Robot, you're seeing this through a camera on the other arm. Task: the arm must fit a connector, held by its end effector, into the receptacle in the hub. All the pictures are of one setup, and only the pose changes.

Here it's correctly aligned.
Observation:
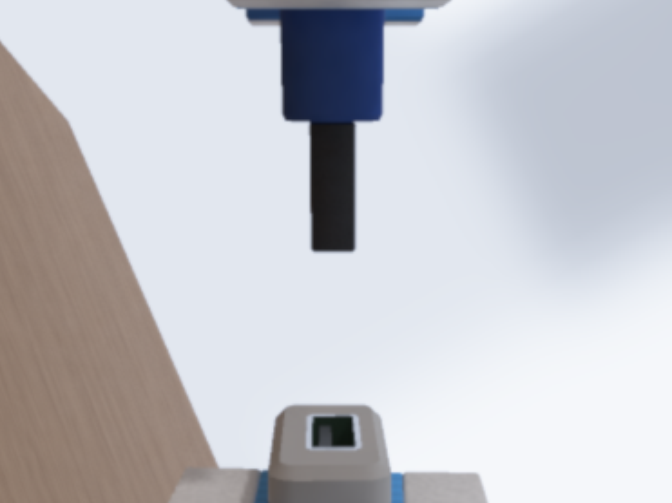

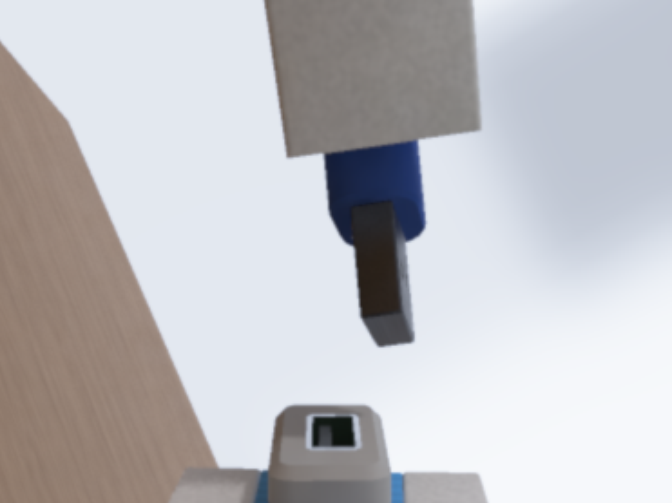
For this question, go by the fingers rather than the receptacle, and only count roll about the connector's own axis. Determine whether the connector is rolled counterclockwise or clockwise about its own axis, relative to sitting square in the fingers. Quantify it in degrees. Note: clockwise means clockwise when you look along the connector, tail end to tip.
Clockwise, 9 degrees
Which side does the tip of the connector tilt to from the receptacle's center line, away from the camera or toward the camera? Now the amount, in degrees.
Toward, 28 degrees
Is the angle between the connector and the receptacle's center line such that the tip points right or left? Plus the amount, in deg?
Right, 6 degrees
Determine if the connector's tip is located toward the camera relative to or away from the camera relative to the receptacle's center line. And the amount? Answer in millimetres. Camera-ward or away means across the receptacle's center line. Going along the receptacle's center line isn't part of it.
Toward, 0.4 mm
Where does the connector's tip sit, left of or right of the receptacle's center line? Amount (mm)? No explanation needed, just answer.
Right, 6.1 mm
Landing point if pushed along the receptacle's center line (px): (387, 432)

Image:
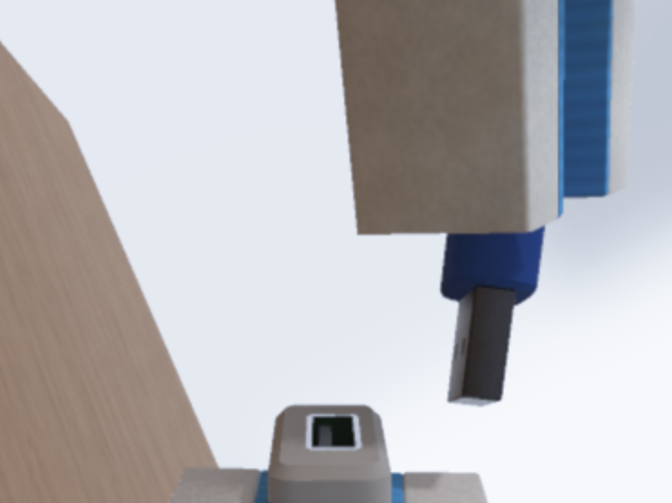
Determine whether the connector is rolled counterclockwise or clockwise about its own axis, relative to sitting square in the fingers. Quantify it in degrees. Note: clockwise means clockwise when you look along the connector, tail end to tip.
Counterclockwise, 29 degrees
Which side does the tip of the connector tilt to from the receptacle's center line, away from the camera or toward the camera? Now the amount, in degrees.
Toward, 19 degrees
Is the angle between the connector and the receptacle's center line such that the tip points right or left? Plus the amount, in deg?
Left, 5 degrees
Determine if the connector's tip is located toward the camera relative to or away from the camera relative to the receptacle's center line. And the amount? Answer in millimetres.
Away, 2.8 mm
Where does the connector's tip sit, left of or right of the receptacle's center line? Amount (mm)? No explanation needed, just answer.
Right, 15.7 mm
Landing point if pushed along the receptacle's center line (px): (471, 426)

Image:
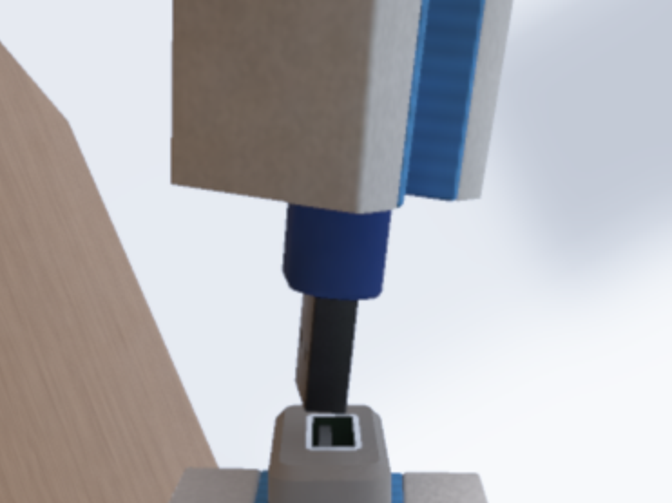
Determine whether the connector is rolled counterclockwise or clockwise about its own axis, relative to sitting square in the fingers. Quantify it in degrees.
Counterclockwise, 31 degrees
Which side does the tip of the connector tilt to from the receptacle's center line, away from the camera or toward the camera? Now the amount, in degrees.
0 degrees
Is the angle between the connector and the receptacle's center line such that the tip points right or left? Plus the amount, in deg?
Left, 6 degrees
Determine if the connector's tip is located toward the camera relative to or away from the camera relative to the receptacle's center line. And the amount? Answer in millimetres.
Toward, 2.6 mm
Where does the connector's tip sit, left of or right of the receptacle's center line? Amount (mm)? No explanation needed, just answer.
Left, 1.5 mm
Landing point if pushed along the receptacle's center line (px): (319, 438)

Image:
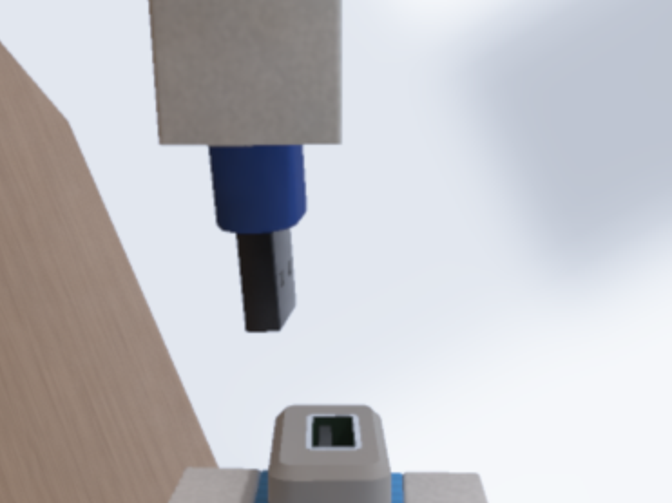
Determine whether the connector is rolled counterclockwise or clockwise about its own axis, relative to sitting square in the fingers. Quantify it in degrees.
Clockwise, 8 degrees
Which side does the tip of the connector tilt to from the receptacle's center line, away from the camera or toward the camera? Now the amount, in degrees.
Away, 4 degrees
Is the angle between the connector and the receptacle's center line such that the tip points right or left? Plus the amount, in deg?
Right, 3 degrees
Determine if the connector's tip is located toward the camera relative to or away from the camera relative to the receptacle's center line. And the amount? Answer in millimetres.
Away, 19.5 mm
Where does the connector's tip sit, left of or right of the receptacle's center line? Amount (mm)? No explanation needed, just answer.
Left, 7.1 mm
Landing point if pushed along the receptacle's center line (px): (273, 387)

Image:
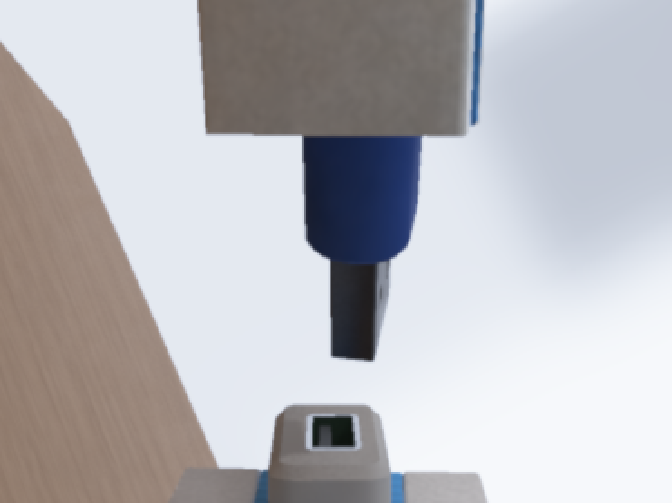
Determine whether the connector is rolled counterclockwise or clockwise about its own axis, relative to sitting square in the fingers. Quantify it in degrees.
0 degrees
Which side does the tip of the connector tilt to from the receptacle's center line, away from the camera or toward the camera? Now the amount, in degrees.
Away, 25 degrees
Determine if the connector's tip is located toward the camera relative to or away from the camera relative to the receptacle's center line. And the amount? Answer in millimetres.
Toward, 4.5 mm
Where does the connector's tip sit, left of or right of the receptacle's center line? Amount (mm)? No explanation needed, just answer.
Right, 3.0 mm
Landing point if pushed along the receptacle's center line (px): (360, 443)

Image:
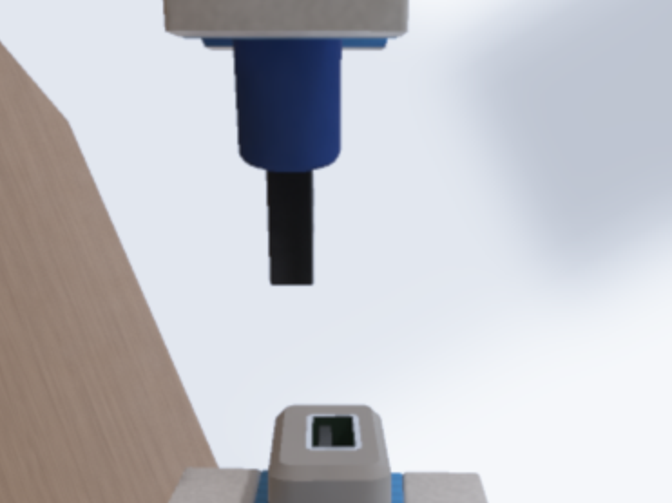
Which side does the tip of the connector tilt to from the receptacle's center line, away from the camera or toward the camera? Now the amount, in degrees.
Away, 16 degrees
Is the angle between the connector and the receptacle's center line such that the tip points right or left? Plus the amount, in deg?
0 degrees
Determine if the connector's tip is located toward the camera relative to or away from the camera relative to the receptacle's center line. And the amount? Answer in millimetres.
Away, 0.3 mm
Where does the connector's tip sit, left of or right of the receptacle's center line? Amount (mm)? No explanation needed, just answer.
Left, 4.2 mm
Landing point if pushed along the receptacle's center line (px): (295, 430)

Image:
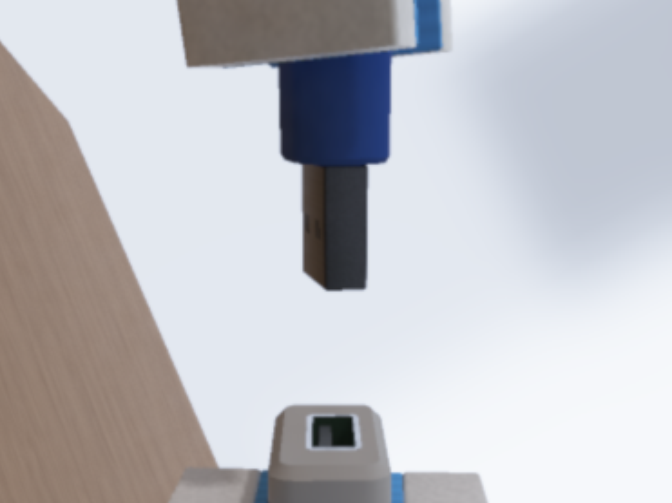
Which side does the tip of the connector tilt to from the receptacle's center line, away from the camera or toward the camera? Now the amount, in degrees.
0 degrees
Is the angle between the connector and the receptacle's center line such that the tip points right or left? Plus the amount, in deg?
0 degrees
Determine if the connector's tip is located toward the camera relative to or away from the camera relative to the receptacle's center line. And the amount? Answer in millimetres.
0.0 mm
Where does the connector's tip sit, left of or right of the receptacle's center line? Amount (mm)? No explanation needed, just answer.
Right, 0.1 mm
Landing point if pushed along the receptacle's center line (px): (334, 431)
